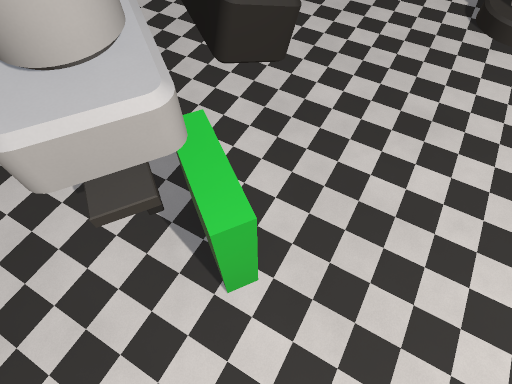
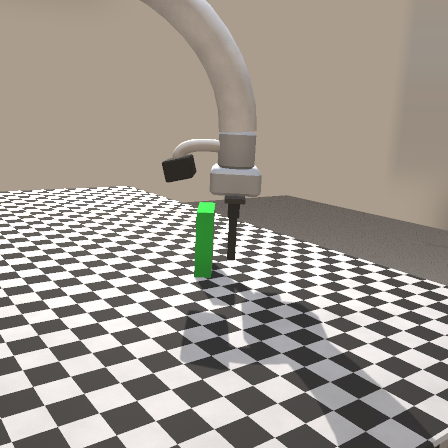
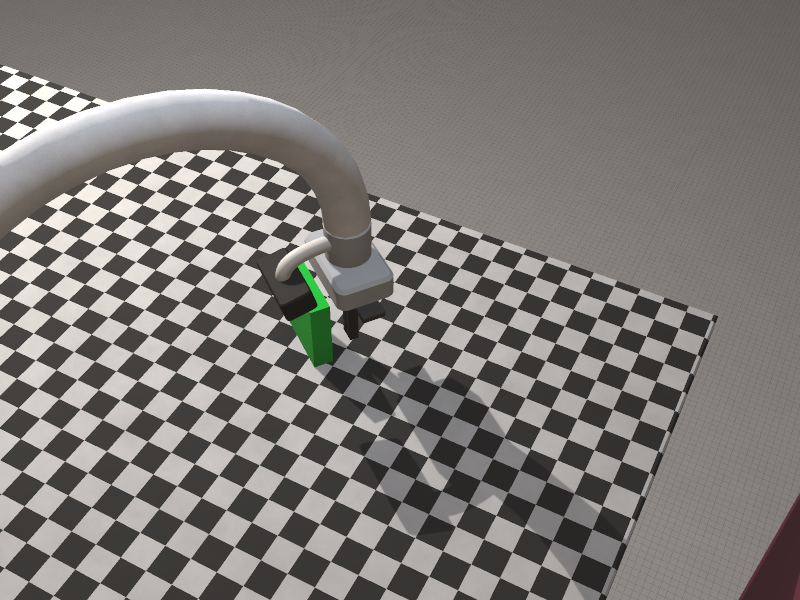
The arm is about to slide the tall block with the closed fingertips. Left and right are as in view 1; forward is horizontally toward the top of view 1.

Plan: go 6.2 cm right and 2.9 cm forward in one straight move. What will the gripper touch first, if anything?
The tall block
